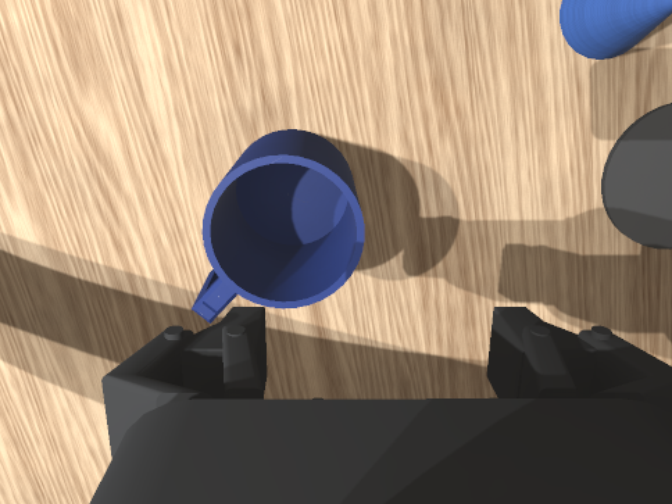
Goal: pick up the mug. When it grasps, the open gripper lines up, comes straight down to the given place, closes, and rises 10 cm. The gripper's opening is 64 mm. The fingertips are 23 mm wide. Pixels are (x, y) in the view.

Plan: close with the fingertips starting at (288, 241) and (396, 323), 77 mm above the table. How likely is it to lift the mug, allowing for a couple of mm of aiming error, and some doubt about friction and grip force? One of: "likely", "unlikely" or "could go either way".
could go either way
